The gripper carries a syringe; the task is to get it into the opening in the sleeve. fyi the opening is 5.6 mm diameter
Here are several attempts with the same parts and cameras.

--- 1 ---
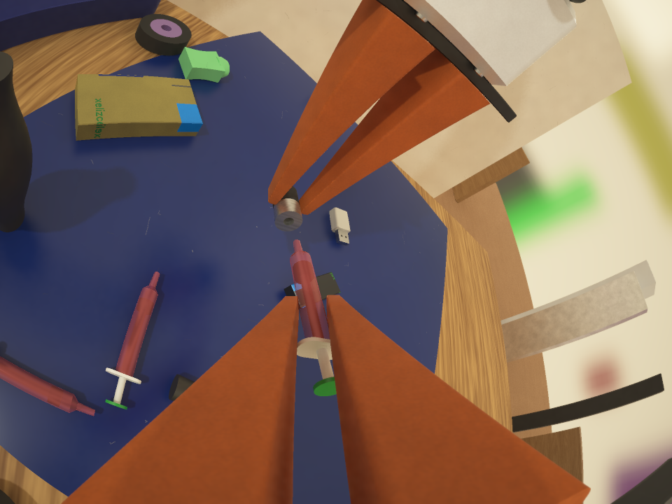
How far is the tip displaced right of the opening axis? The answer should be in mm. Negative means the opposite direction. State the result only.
2.1
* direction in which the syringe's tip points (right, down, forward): [-0.23, -0.65, 0.72]

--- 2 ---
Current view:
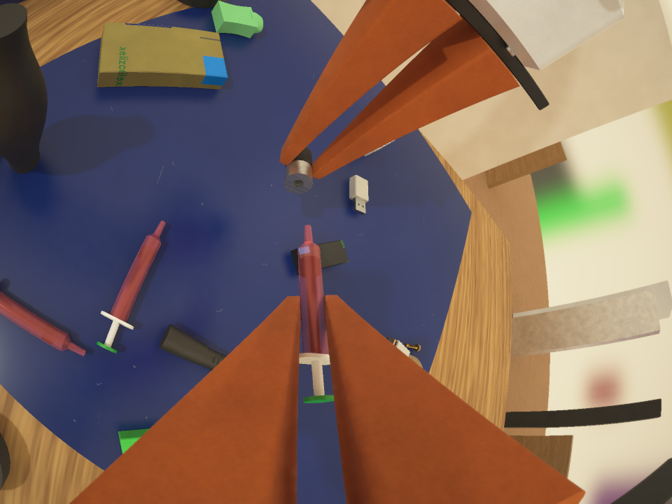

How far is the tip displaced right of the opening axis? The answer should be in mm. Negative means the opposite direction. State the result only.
4.4
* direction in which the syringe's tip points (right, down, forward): [-0.10, -0.85, 0.52]

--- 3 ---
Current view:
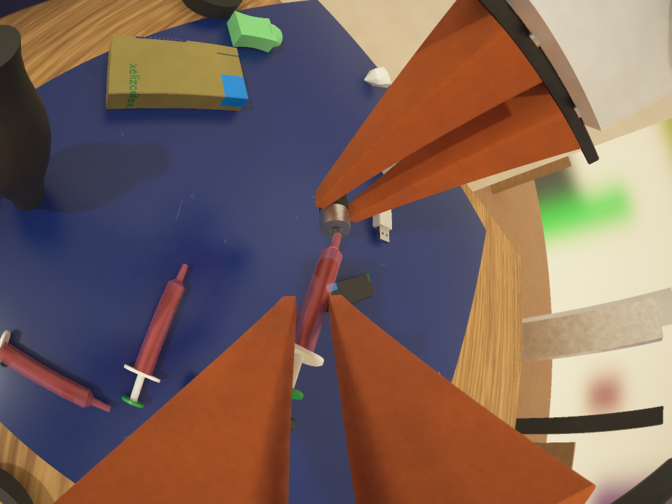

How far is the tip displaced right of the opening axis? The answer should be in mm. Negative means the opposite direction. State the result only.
1.2
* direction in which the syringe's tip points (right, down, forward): [0.24, -0.75, 0.62]
